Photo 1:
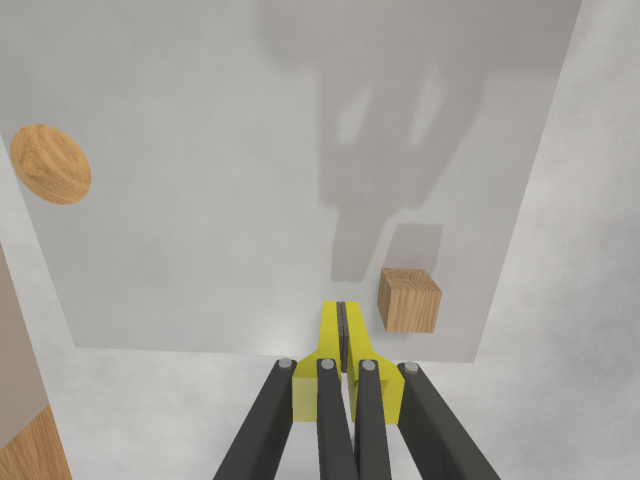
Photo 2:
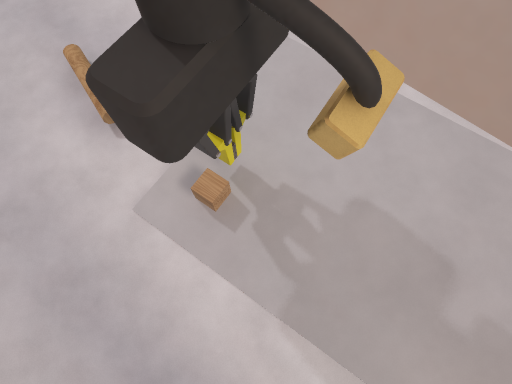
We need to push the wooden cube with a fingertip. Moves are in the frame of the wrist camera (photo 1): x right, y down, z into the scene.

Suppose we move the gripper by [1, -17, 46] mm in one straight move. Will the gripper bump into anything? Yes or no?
Yes

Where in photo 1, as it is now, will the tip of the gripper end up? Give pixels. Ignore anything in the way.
[336, 275]
